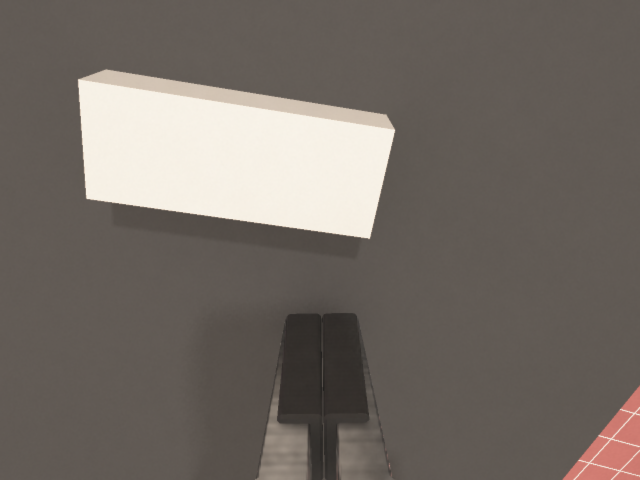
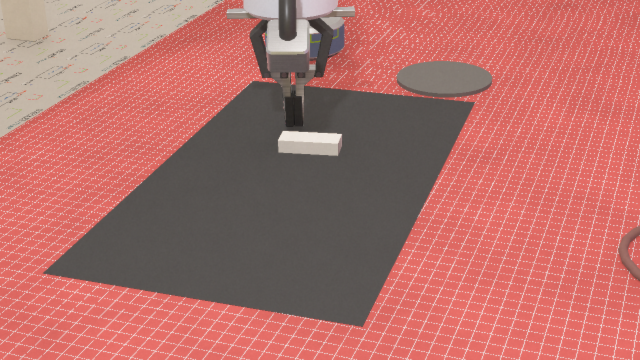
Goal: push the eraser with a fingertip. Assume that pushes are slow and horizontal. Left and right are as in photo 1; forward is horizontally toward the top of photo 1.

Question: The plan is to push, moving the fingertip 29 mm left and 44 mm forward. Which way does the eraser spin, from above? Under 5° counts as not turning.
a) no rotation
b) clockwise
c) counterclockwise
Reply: b

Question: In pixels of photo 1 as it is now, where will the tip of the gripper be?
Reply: [157, 147]
